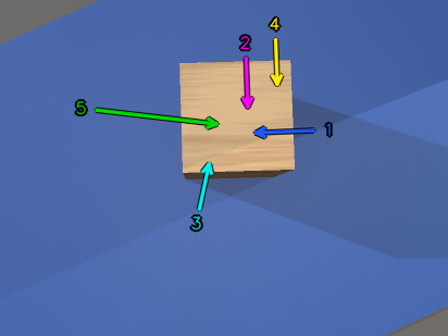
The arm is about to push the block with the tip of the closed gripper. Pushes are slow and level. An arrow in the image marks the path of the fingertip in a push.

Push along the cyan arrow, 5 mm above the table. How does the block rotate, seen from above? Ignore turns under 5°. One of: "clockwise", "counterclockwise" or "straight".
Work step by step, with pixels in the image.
The push goes from [199, 209] to [209, 164].
In the image, it goes mostly up.
The center of mass is at [232, 126]. Projected to the push's height, it's at [229, 133].
The push's line passes left of the center of mass.
Pushing up, left of the center of mass, turns it clockwise.
Answer: clockwise
